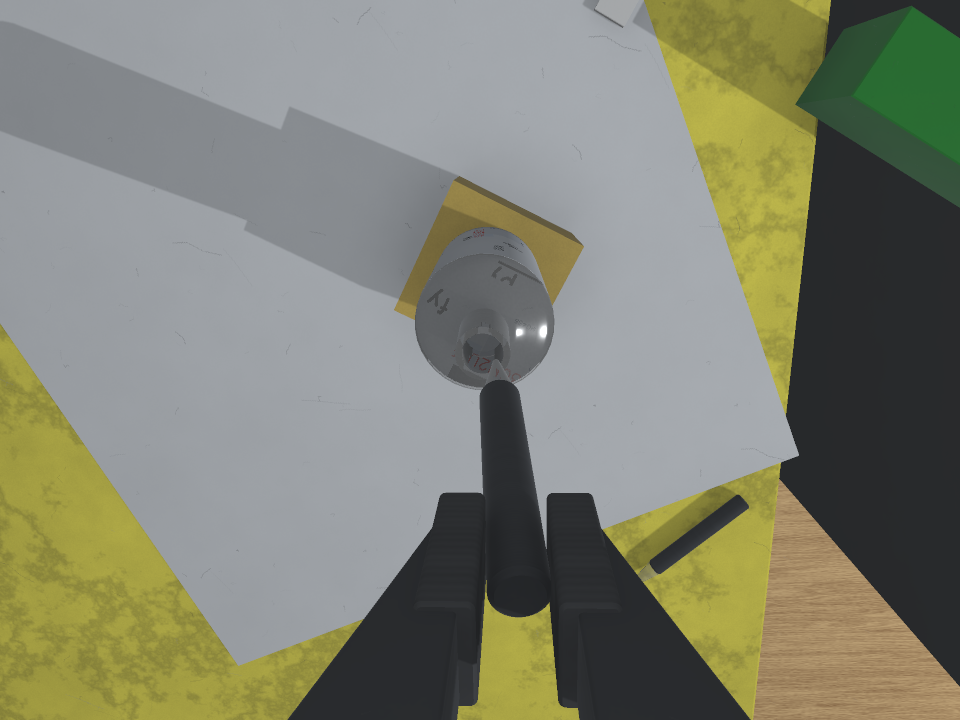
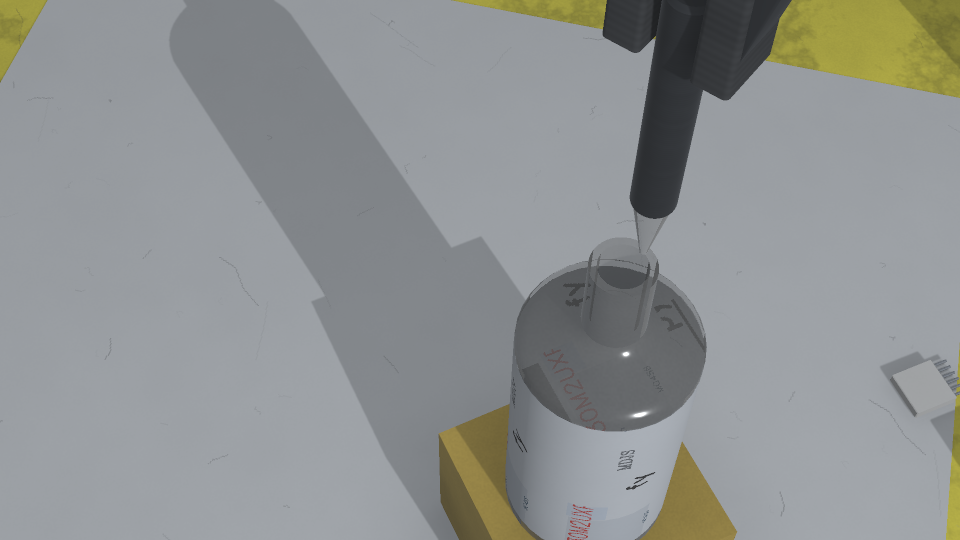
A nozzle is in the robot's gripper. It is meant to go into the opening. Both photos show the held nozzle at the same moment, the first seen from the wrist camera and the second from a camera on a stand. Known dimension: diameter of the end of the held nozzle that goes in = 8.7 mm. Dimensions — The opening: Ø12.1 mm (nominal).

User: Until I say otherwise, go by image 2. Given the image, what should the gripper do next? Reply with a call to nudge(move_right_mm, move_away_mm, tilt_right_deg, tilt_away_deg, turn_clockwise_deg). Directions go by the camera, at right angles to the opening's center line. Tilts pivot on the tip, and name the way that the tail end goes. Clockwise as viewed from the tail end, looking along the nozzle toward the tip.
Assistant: nudge(-3.7, 1.2, 0, 5, 0)
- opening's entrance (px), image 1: (482, 353)
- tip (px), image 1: (495, 361)
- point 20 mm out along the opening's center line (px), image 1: (481, 376)
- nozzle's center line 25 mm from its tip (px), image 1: (500, 402)
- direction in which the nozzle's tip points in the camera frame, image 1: [-0.02, -0.39, 0.92]
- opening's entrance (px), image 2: (623, 266)
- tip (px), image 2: (643, 251)
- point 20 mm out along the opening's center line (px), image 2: (632, 215)
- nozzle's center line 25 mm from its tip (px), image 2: (654, 192)
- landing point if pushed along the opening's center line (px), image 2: (638, 273)
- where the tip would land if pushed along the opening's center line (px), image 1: (495, 352)
